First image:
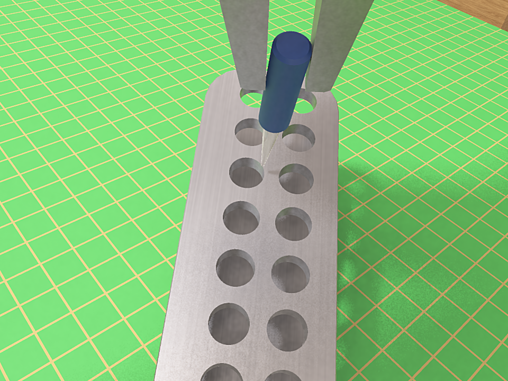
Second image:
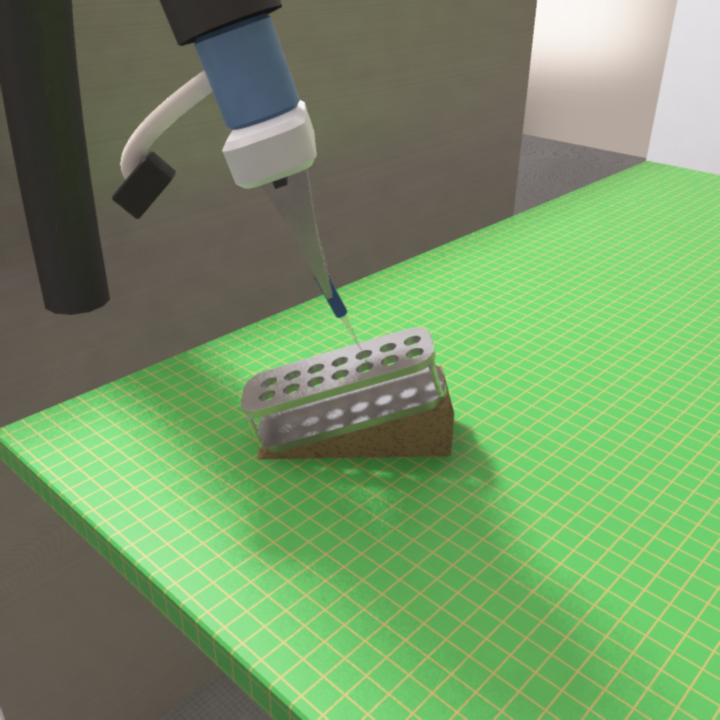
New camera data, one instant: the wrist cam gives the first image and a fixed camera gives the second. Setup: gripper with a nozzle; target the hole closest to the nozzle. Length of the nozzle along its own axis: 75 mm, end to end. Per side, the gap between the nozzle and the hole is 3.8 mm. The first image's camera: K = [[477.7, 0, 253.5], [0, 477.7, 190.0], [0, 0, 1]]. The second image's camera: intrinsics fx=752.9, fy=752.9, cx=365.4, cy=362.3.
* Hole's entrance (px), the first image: x=246, y=172
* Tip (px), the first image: x=262, y=165
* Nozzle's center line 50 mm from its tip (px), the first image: x=279, y=98
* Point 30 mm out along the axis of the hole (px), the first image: x=252, y=129
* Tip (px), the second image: x=362, y=351
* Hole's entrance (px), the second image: x=363, y=354
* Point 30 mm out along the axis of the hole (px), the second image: x=352, y=323
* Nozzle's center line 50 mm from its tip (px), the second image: x=334, y=300
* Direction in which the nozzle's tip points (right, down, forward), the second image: [0.42, 0.77, 0.48]
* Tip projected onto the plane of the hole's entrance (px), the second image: x=364, y=358
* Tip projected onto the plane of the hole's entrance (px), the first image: x=261, y=173

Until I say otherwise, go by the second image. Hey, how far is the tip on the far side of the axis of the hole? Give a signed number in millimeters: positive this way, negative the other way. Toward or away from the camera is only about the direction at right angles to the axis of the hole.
-5.9

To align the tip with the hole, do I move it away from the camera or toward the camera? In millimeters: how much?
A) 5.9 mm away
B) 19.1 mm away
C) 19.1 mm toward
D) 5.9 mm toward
A
